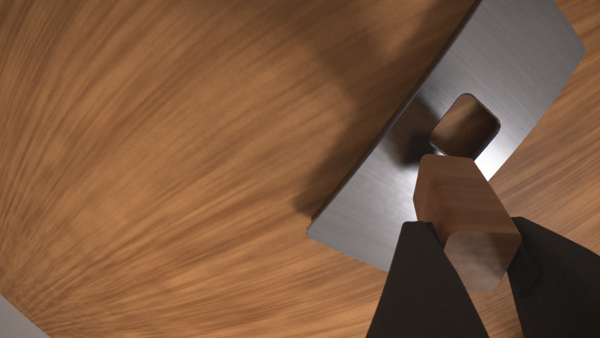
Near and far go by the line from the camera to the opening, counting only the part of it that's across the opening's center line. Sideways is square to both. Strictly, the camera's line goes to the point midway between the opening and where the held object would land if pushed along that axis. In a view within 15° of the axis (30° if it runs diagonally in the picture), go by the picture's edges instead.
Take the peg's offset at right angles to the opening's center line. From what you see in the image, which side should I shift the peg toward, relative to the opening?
The right
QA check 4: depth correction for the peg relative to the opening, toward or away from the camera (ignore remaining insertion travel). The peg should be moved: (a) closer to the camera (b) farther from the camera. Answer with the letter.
a
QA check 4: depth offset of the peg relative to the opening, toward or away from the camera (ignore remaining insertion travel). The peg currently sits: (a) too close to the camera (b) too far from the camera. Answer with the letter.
b
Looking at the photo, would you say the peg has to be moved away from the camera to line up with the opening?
No
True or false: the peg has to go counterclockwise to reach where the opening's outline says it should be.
False.
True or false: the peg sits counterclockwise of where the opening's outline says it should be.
True.
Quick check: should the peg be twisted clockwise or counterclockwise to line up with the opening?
clockwise
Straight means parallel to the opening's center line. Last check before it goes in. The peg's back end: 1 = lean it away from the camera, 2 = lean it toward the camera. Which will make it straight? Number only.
1
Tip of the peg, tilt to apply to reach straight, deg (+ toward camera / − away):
7°
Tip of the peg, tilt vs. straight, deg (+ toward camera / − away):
-7°
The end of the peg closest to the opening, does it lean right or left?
It leans right.
